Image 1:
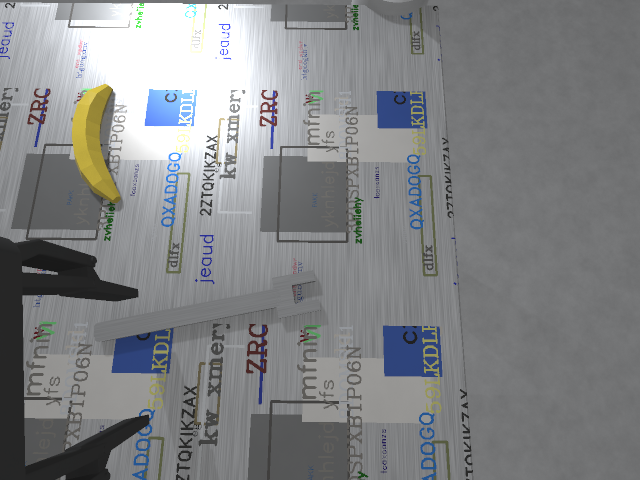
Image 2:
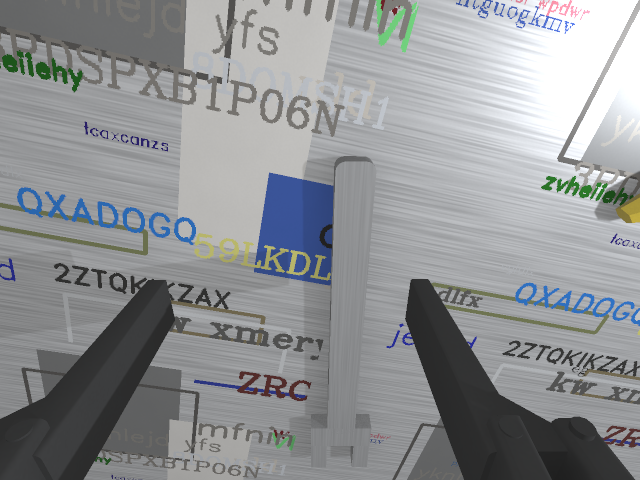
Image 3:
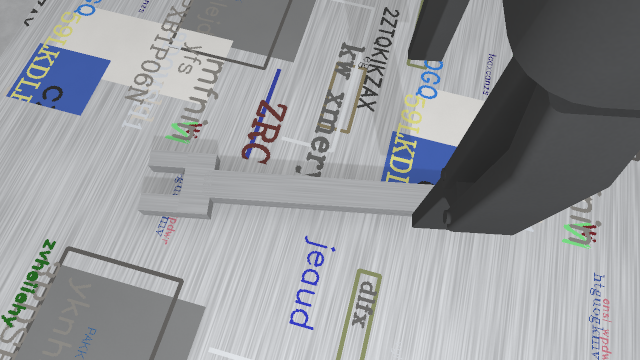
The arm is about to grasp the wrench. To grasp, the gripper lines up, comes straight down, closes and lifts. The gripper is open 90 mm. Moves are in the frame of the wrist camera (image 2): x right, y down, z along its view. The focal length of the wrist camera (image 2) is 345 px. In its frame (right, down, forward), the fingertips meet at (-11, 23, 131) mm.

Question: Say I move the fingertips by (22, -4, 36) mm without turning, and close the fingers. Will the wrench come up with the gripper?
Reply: Yes

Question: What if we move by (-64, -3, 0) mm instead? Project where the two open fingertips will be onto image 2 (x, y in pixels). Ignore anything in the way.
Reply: (3, 293) and (241, 292)

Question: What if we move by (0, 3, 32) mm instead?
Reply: (200, 295) and (390, 294)

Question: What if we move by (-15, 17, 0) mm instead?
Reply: (130, 345) and (367, 343)

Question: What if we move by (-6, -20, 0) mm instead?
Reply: (154, 249) and (391, 249)

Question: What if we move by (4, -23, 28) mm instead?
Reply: (206, 239) and (401, 239)

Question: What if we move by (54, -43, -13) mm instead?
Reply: (311, 181) and (573, 181)
